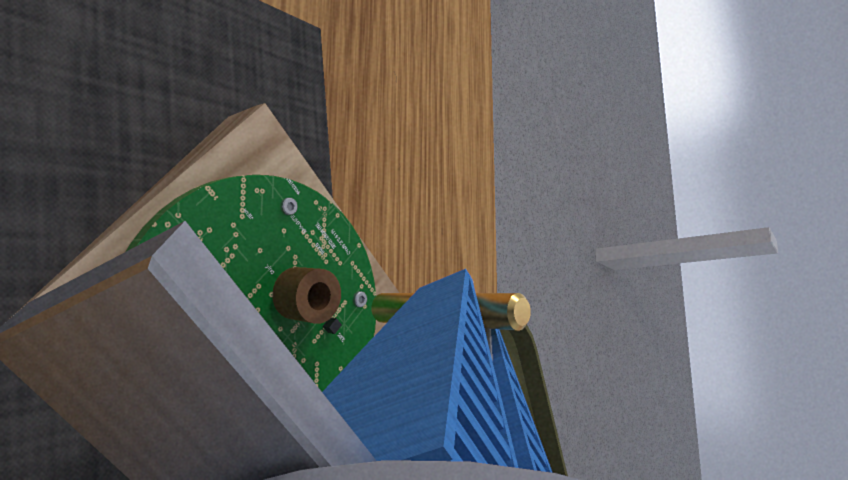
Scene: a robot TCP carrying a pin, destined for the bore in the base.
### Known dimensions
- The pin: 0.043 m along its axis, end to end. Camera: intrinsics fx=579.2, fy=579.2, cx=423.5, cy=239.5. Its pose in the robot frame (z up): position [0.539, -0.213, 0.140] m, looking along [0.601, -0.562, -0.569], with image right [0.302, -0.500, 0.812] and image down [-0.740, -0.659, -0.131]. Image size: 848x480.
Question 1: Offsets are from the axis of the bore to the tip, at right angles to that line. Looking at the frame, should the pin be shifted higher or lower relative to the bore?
Higher
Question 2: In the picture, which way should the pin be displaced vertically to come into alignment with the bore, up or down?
Up
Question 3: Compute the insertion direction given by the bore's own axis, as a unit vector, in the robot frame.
[0.20, -0.02, -0.98]
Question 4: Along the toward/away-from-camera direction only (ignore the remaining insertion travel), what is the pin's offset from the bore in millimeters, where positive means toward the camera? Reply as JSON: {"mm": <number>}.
{"mm": -4.5}
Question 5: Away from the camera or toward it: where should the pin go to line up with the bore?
Toward it
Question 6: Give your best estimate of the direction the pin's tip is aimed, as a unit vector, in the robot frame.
[0.17, -0.09, -0.98]
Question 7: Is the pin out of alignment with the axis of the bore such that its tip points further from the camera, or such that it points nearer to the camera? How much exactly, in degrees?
further, 2 degrees
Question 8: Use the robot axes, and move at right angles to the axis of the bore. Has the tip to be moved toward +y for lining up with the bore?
yes
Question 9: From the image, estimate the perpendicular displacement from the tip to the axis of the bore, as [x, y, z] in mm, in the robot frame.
[-1.5, 4.3, -0.4]
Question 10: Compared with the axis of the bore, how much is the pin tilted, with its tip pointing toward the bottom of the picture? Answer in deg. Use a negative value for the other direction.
4
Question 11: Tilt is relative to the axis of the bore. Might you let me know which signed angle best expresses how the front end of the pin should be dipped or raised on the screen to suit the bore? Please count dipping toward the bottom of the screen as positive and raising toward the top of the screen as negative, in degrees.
-4°
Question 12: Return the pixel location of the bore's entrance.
x=319, y=296
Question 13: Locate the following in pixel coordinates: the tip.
x=380, y=307
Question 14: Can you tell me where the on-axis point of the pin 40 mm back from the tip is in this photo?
x=510, y=311
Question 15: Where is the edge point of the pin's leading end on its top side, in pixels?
x=381, y=296
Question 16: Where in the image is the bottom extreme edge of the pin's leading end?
x=379, y=318
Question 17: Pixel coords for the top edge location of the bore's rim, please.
x=321, y=282
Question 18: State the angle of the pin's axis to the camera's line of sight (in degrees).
40 degrees
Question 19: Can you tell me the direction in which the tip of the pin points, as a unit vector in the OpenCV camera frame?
[-0.70, 0.06, 0.71]
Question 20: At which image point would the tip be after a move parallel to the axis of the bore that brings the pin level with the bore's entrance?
x=332, y=301
